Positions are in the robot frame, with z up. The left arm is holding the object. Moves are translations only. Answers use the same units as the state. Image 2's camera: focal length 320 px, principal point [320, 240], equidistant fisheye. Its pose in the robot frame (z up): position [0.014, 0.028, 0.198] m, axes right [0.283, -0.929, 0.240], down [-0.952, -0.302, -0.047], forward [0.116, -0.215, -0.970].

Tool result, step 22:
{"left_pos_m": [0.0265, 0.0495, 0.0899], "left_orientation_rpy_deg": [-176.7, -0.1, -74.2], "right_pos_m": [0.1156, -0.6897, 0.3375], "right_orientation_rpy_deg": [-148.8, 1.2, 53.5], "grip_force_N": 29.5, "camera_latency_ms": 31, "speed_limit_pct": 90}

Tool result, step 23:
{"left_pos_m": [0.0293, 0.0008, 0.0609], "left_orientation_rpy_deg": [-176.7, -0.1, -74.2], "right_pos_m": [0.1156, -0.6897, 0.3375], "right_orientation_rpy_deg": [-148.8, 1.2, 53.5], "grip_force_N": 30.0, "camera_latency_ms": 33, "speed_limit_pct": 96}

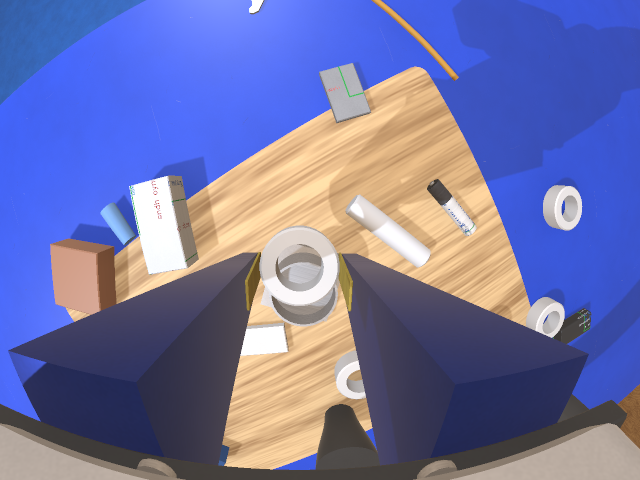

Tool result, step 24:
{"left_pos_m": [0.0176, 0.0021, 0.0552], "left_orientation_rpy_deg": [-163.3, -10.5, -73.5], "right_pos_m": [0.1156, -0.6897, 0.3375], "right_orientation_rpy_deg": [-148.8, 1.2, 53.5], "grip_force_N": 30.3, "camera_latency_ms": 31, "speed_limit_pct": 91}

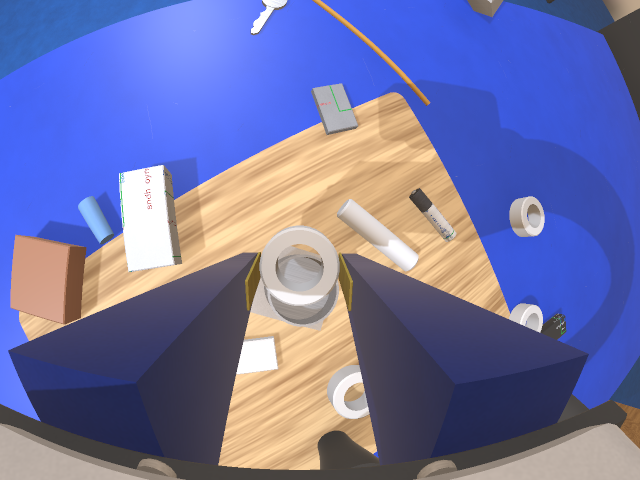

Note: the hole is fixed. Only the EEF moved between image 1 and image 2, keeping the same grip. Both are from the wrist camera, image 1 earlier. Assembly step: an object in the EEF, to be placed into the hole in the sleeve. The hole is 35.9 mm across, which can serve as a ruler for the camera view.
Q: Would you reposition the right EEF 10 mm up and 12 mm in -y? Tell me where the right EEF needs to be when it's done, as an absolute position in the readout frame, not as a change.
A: [0.1156, -0.7017, 0.3475]
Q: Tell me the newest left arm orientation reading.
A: [-163.3, -10.5, -73.5]
